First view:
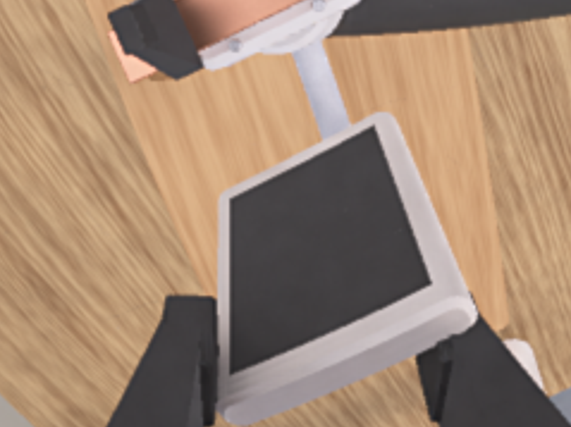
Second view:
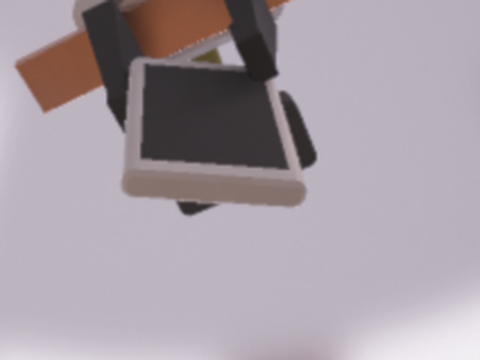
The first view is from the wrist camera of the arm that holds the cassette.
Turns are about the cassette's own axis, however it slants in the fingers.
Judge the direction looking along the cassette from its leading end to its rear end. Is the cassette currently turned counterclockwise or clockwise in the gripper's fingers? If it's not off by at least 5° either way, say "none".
clockwise
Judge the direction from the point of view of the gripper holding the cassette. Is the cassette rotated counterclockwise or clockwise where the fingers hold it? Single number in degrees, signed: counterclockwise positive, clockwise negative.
31
